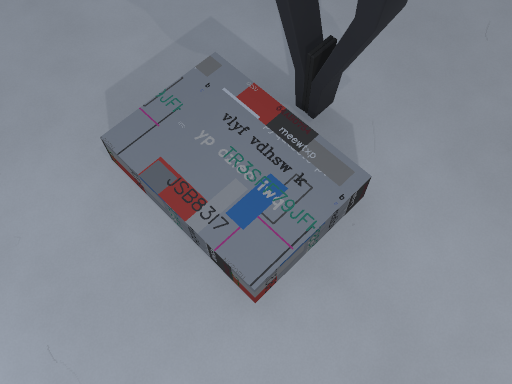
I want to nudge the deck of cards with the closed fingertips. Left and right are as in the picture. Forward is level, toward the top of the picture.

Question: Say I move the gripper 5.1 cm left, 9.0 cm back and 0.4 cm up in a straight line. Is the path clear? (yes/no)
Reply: no
